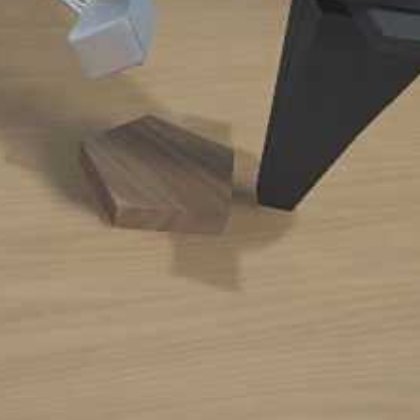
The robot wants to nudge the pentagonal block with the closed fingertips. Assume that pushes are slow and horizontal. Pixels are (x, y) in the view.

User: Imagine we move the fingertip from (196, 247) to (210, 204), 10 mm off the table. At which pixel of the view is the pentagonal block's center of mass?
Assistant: (158, 171)

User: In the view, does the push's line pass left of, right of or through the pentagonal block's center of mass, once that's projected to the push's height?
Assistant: Right of it

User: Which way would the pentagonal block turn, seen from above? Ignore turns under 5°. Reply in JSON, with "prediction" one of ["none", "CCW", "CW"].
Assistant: {"prediction": "CCW"}
